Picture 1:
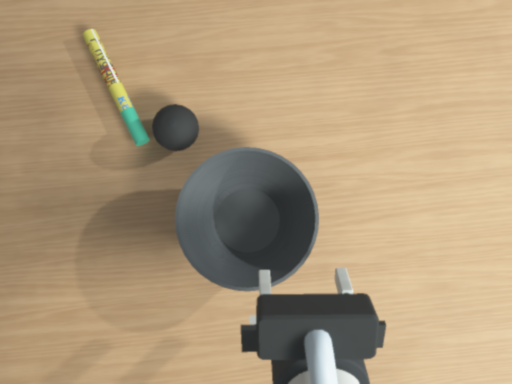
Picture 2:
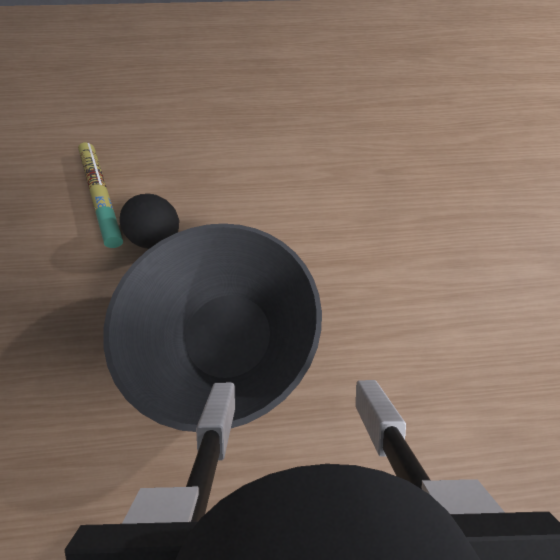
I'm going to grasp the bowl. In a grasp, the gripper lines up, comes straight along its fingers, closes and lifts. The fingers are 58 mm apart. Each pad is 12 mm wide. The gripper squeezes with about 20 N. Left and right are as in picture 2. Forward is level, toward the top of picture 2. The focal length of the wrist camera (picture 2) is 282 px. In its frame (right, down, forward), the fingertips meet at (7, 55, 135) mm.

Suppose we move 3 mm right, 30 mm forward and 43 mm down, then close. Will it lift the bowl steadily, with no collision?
No.
